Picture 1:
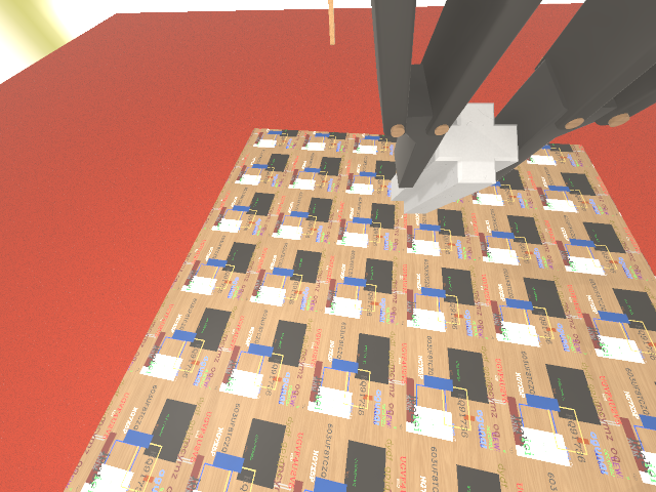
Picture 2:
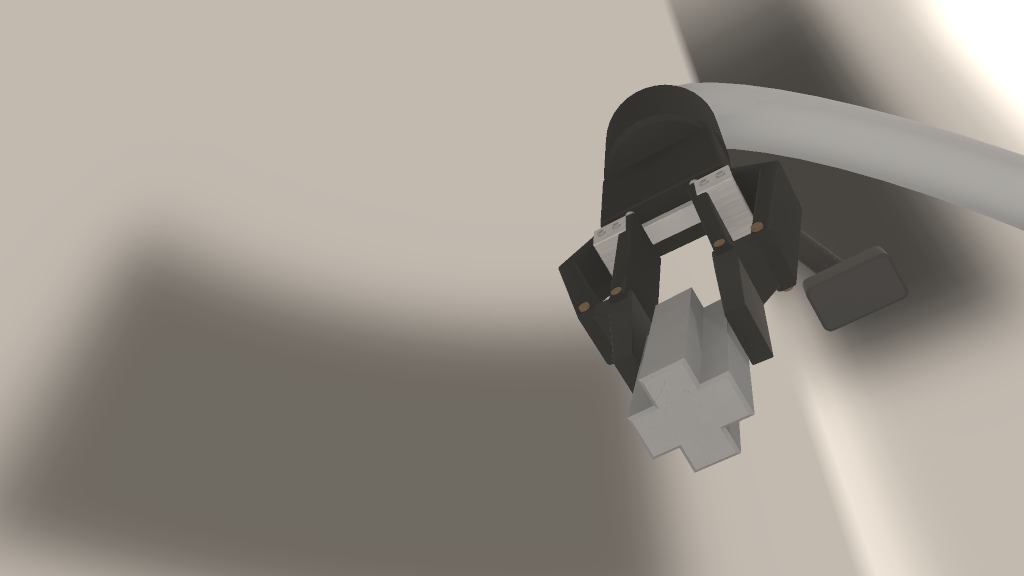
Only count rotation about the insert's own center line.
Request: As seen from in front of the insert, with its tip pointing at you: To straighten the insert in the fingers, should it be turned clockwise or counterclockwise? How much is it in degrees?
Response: 3° clockwise

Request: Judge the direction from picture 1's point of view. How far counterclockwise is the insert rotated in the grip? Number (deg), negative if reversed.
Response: -3
